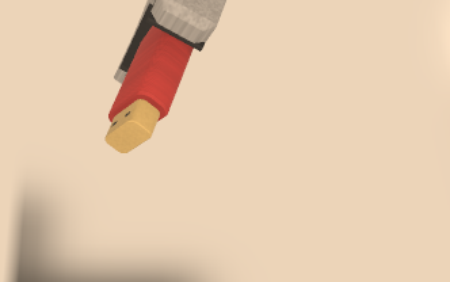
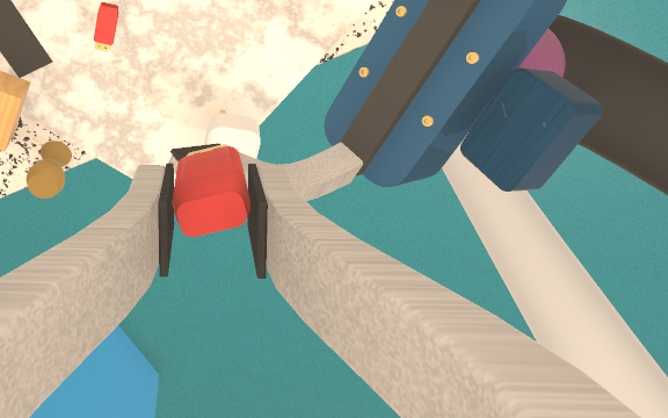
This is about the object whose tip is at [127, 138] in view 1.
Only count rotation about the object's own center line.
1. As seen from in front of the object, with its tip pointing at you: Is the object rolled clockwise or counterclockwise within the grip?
clockwise
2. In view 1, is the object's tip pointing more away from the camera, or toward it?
toward
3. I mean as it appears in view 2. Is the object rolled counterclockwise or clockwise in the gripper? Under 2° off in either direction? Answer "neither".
counterclockwise
